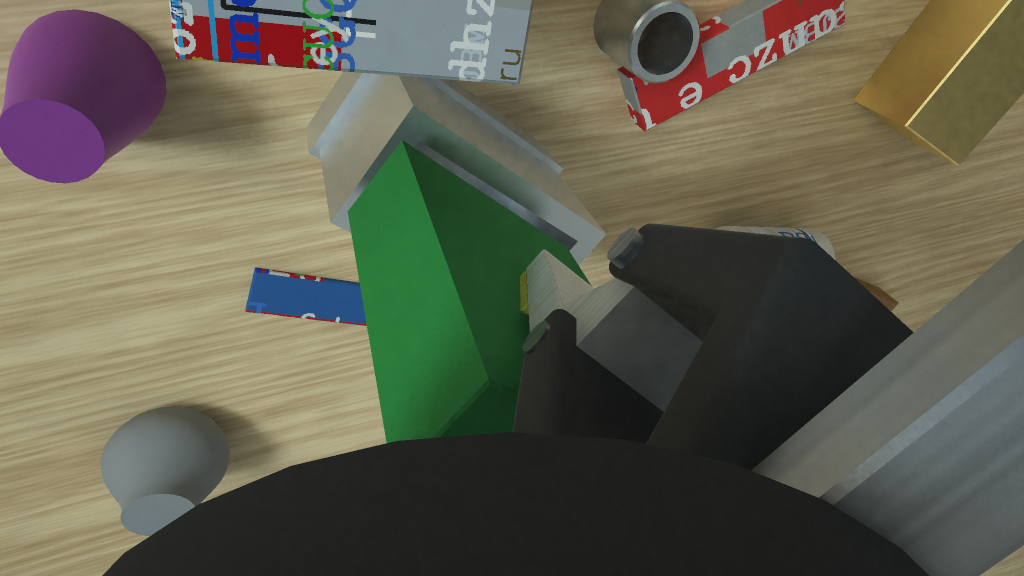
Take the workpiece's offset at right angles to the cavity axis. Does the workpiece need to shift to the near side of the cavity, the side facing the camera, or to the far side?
far
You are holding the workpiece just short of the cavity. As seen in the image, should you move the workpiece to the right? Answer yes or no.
Yes
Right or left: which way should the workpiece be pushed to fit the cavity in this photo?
It should be pushed to the right.
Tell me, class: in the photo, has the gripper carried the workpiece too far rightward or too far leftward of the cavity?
It has carried it too far leftward.
